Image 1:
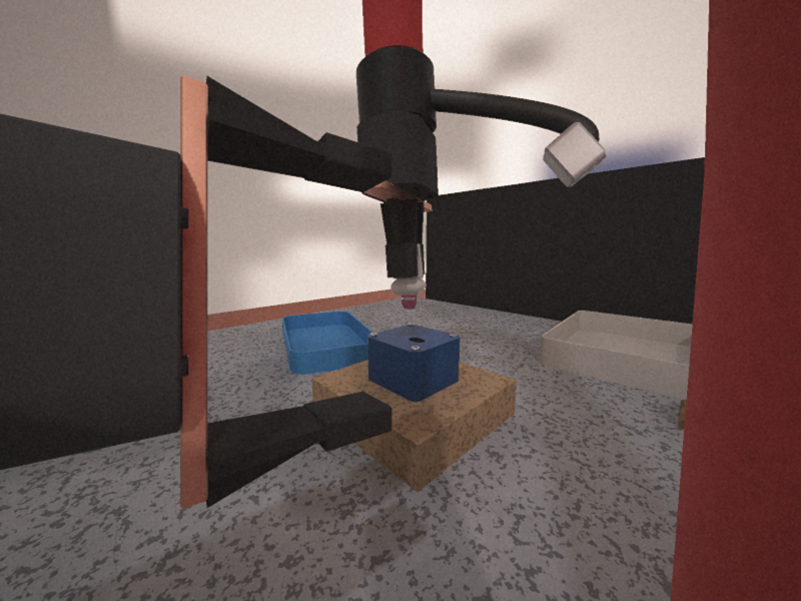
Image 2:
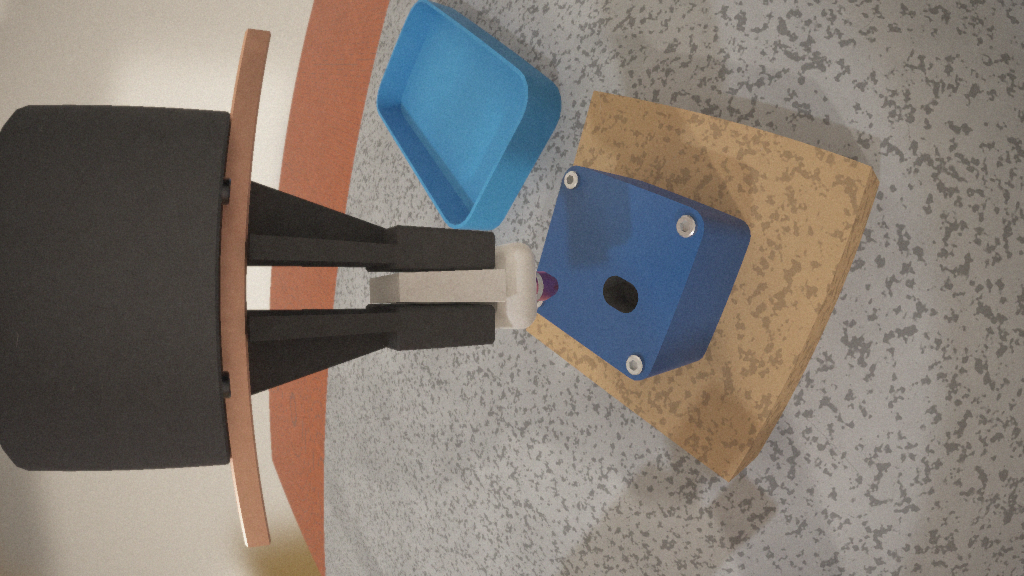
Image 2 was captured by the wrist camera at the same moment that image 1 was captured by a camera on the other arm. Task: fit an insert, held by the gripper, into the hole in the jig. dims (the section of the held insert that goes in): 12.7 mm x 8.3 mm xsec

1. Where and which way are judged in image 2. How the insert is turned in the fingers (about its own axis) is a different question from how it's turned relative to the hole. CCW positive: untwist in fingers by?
-2.7°
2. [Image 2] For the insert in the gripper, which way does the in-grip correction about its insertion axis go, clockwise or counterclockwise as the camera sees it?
clockwise
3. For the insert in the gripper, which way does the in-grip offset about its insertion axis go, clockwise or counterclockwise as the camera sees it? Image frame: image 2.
counterclockwise
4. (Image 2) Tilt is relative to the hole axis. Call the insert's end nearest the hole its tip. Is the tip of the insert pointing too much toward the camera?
Yes
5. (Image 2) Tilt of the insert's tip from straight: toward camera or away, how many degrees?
Toward, 2.1°
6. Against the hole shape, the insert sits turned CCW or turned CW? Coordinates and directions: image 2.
CCW
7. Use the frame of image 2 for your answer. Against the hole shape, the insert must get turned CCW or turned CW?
CW
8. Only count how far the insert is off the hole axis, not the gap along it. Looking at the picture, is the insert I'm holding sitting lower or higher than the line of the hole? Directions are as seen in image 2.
higher
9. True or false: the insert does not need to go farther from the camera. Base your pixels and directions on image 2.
True
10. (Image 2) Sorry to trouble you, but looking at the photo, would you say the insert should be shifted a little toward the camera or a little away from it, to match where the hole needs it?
toward
